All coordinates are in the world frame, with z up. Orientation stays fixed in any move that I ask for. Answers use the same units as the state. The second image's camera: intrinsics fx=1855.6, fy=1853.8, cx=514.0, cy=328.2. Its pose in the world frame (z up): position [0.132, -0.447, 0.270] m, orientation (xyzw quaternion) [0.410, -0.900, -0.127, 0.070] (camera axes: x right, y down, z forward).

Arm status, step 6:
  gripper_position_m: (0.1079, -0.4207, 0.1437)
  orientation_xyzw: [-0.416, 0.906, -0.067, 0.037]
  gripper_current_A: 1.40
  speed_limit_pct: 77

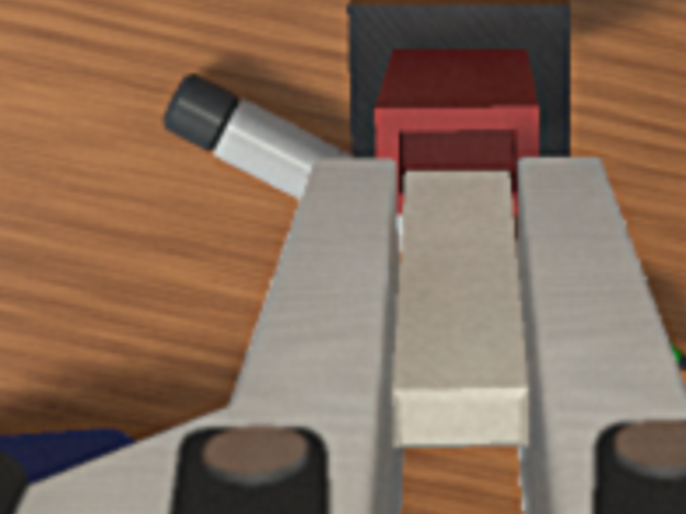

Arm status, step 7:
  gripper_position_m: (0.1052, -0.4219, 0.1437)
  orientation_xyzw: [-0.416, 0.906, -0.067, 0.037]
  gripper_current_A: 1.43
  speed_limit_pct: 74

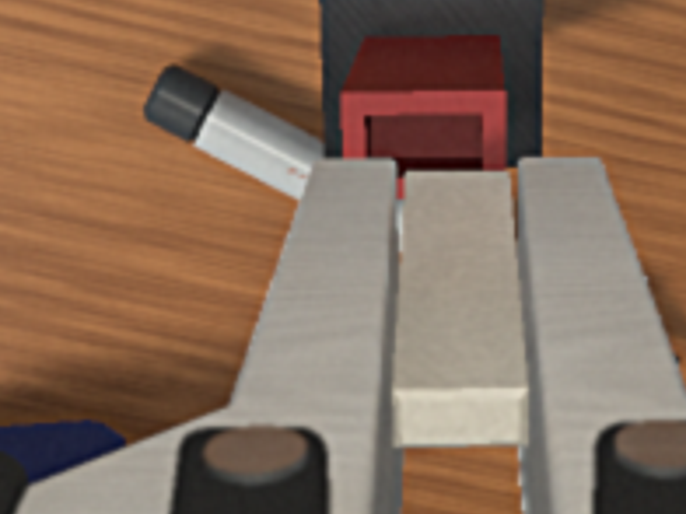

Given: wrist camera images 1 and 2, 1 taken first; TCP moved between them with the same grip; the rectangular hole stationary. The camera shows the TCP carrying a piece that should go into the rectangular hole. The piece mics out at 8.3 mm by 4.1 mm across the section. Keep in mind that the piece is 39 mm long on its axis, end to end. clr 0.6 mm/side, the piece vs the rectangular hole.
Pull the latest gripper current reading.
1.43 A
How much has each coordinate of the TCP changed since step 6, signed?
(-0.0027, -0.0012, 0.0000)
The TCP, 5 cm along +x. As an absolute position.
(0.1552, -0.4219, 0.1437)
